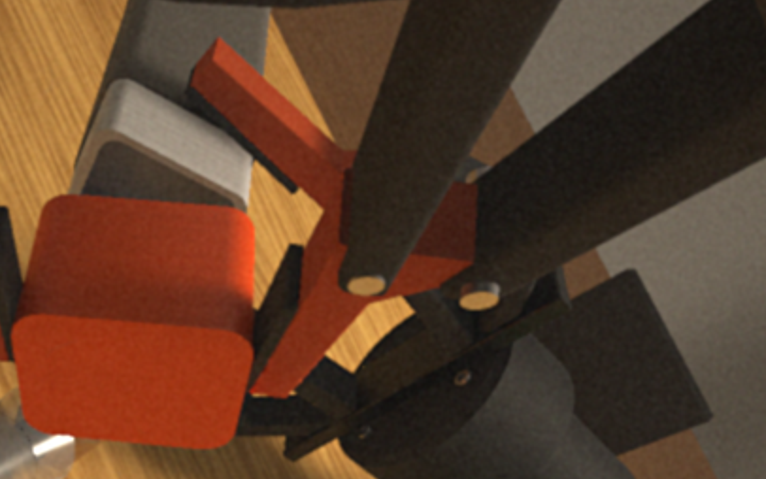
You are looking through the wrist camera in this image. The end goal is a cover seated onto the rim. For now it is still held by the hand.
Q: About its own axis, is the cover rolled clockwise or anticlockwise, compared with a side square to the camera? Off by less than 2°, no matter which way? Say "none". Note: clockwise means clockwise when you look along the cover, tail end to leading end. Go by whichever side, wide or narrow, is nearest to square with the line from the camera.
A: anticlockwise

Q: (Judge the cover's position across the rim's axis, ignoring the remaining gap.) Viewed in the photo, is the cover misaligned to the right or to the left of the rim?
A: Right

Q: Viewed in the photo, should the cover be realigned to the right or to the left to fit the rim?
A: Left

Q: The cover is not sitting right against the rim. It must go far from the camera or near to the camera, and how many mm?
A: Far from the camera, by 6.6 mm.

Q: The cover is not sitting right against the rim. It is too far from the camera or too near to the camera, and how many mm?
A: Too near to the camera, by 6.6 mm.

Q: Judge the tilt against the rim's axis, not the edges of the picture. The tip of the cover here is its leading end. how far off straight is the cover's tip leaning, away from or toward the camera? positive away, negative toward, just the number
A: -2°

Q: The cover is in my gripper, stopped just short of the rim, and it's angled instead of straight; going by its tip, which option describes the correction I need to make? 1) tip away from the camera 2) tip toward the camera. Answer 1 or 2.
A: 1

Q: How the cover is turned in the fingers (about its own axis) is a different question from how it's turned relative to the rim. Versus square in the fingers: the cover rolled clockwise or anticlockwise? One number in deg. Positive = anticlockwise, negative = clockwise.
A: 3

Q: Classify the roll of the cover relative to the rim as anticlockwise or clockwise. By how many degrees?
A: anticlockwise, 22°

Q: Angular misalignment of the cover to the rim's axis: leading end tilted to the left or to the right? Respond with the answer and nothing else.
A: left

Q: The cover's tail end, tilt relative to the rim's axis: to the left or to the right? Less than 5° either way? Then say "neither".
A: neither
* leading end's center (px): [144, 270]
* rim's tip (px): [150, 216]
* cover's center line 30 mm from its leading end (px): [131, 376]
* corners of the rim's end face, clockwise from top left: [99, 121], [254, 203], [192, 294], [54, 228]
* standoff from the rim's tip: 28.0 mm
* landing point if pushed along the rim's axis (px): [160, 192]
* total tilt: 4°
